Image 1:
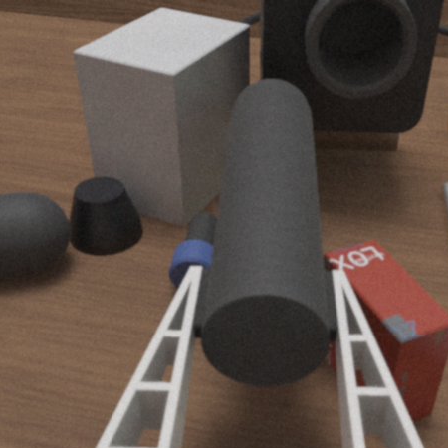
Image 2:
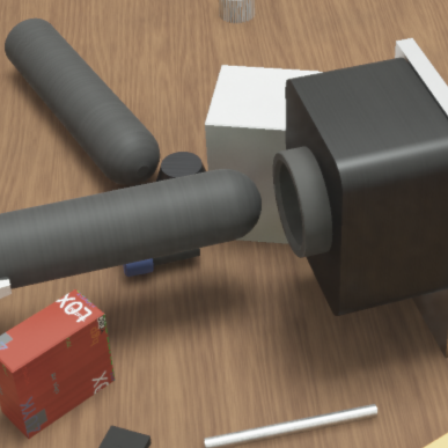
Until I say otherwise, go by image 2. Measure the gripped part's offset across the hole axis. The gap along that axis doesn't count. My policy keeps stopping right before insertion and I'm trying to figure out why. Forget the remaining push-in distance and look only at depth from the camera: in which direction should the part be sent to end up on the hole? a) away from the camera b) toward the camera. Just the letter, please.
b
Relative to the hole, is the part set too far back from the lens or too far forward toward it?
Too far back from the lens, 40.5 mm.
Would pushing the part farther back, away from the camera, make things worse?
Yes
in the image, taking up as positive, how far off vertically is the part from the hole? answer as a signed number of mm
+5.4 mm
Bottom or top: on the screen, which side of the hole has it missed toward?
top
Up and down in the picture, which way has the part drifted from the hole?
Up
